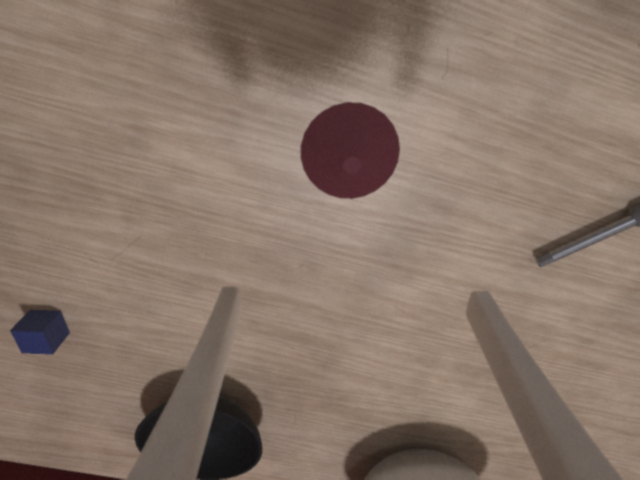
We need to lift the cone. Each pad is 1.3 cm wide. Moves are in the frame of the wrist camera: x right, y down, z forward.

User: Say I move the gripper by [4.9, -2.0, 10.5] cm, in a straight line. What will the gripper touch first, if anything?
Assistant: Nothing

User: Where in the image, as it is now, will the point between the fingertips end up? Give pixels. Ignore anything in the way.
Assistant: [417, 240]

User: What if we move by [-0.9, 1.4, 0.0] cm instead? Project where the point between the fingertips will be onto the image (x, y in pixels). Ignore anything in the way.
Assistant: [327, 339]

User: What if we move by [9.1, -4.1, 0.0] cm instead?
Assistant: [617, 181]

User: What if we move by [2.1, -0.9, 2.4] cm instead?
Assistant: [401, 270]

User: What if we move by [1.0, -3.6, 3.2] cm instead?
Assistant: [370, 205]

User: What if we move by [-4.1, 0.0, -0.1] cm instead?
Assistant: [235, 301]

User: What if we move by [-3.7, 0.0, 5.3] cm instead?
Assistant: [268, 283]

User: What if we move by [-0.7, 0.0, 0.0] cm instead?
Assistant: [333, 300]

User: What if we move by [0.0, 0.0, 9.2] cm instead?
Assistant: [340, 275]
